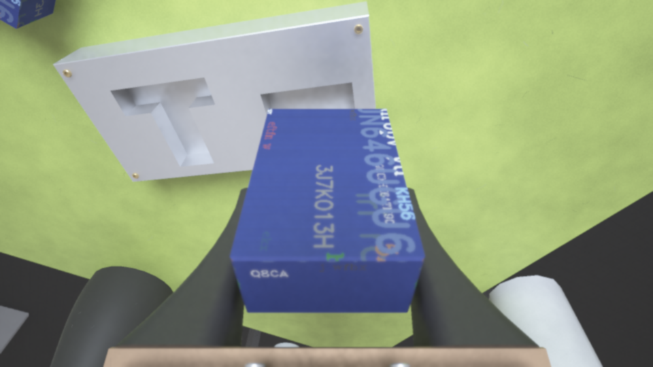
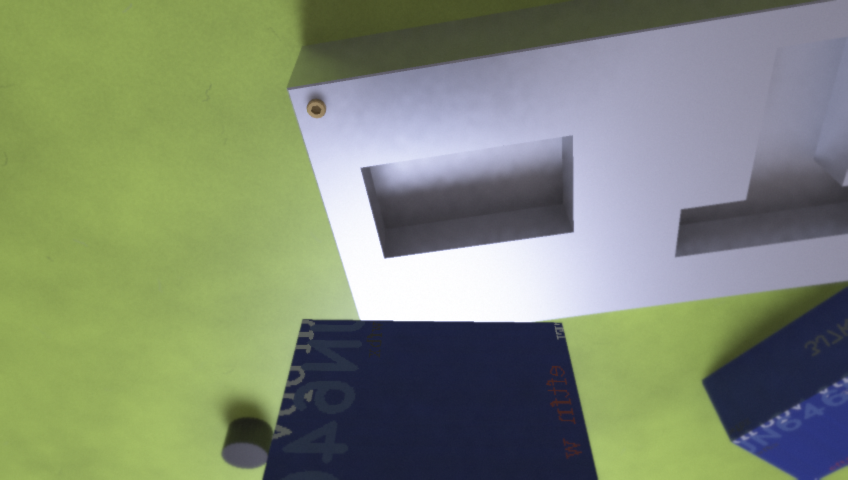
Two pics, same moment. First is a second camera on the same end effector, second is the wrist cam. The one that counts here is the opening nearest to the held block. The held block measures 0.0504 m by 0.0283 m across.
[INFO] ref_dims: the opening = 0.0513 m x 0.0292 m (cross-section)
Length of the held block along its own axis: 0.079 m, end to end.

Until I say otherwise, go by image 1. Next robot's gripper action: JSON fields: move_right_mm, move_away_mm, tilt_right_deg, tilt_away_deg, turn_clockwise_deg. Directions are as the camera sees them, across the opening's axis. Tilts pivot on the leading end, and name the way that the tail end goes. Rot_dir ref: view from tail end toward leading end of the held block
{"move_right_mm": -10.1, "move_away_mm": 13.4, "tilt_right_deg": -3, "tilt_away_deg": 0, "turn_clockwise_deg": -9}

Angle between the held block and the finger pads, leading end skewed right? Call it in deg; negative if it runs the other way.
0

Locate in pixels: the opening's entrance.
(310, 112)

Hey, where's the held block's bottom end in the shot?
(327, 135)

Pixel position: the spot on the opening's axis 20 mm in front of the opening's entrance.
(307, 130)

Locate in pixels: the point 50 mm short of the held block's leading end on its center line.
(327, 215)

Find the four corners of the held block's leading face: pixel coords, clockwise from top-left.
(270, 109), (384, 109), (378, 159), (276, 159)

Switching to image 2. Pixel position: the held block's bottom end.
(431, 366)

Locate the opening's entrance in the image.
(471, 201)

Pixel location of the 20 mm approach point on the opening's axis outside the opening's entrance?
(479, 250)

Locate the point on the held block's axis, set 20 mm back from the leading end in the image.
(430, 450)

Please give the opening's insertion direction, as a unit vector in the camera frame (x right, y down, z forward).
[-0.03, -0.61, 0.79]

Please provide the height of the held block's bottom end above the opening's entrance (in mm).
43.3 mm

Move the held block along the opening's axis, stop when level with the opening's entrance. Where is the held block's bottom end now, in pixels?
(425, 239)

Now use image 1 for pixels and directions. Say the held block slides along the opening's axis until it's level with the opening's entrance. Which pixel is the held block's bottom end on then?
(330, 93)

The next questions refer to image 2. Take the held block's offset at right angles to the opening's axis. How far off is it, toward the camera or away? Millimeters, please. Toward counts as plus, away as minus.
-10.7 mm

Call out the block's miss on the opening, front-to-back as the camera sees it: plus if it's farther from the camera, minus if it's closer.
+10.7 mm

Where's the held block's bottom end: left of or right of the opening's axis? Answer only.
left

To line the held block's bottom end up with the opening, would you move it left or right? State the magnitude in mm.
right, 13.0 mm

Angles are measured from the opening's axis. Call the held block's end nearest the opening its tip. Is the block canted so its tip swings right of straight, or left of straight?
Right
